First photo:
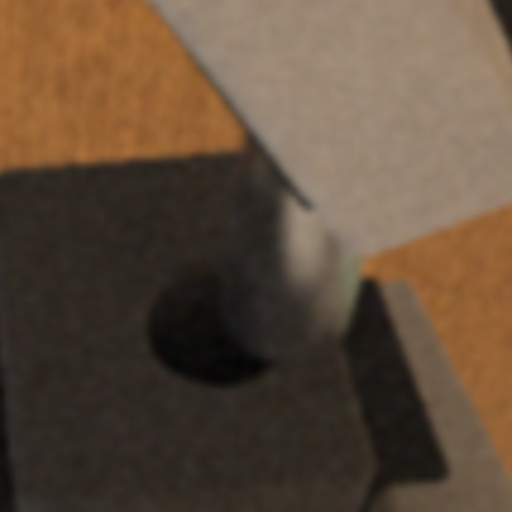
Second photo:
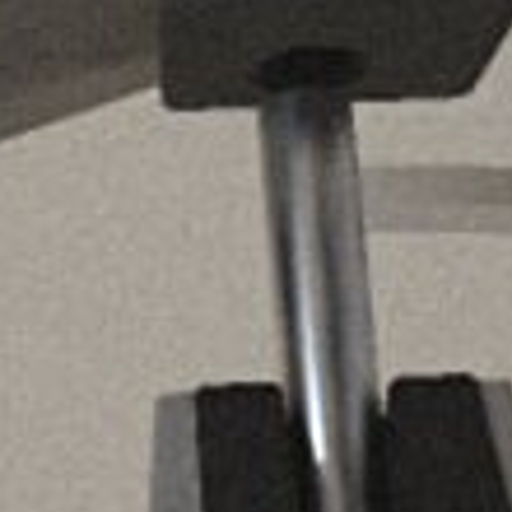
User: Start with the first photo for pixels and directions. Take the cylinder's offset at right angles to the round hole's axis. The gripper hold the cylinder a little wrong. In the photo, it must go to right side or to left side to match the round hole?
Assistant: Left side
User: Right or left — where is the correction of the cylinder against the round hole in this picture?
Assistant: Left
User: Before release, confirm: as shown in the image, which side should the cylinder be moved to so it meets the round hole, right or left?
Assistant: Left
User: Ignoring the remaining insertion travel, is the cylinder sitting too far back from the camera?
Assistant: Yes.
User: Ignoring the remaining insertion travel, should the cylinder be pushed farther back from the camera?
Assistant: No.
